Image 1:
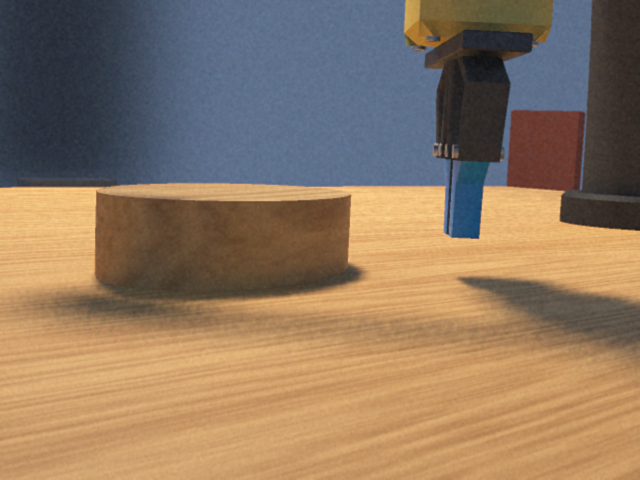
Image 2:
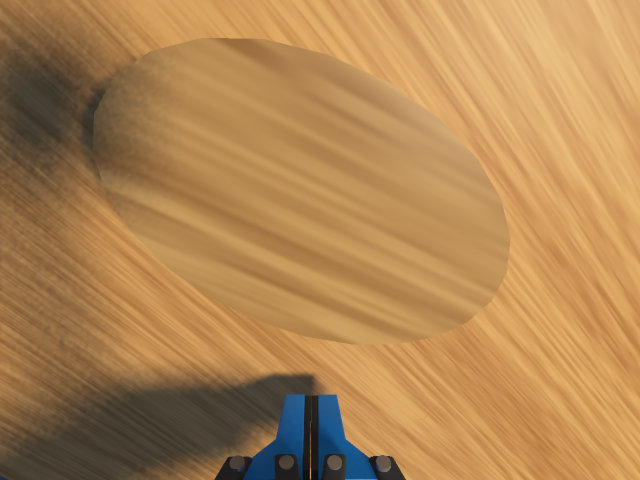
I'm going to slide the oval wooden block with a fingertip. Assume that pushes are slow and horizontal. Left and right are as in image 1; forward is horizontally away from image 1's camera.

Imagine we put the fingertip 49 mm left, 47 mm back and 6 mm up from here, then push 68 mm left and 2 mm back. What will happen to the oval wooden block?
It slides, and turns clockwise by about 35° (seen from above).
